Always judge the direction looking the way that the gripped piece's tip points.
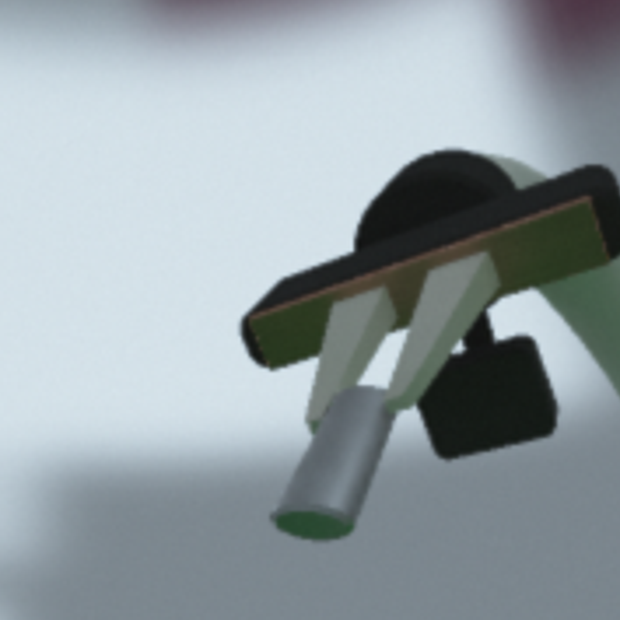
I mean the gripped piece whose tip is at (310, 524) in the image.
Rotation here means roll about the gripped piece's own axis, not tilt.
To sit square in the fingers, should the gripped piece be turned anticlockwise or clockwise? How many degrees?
Clockwise, 19°
